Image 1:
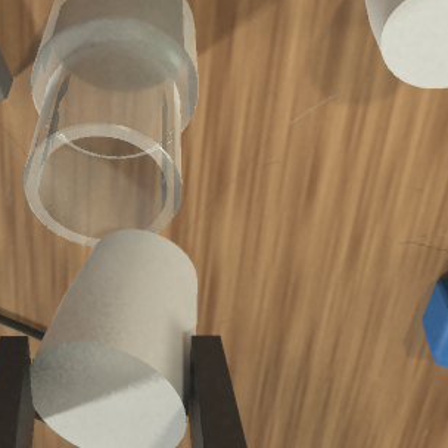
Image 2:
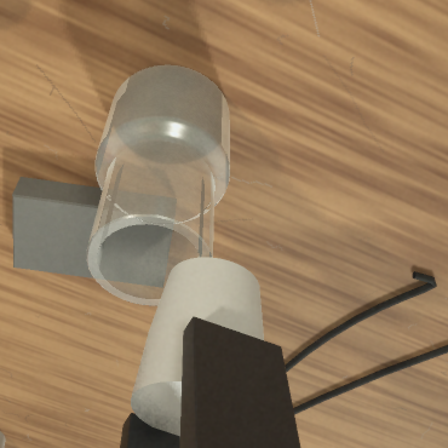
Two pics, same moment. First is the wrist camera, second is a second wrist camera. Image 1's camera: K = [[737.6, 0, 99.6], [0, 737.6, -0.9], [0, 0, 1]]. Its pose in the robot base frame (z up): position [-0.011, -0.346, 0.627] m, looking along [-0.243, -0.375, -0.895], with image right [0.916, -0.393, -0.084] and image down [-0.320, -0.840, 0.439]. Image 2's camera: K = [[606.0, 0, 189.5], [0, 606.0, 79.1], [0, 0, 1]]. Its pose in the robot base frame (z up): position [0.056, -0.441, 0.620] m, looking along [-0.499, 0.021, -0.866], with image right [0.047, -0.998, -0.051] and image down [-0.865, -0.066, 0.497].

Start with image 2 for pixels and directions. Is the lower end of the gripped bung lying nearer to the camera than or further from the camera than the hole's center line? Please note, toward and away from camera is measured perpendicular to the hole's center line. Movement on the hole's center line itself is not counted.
nearer
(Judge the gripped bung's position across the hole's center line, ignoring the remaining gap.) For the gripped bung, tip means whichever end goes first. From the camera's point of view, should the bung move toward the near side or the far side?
Toward the far side.
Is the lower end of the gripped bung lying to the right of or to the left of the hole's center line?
right
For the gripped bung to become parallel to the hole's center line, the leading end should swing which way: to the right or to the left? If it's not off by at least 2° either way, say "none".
left
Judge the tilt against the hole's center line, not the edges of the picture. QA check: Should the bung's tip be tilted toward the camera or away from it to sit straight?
The tip should be tilted 10° away from the camera.
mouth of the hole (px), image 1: (101, 189)
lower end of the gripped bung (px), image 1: (142, 272)
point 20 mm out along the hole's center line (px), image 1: (92, 267)
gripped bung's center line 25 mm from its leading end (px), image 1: (109, 384)
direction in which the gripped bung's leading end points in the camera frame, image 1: [0.27, -0.41, 0.87]
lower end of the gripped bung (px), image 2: (213, 284)
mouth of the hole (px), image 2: (149, 263)
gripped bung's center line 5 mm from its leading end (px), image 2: (211, 304)
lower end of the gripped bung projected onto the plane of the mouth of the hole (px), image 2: (214, 260)
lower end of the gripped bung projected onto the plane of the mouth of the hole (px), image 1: (144, 244)
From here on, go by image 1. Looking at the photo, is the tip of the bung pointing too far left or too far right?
It's pointing too far right.
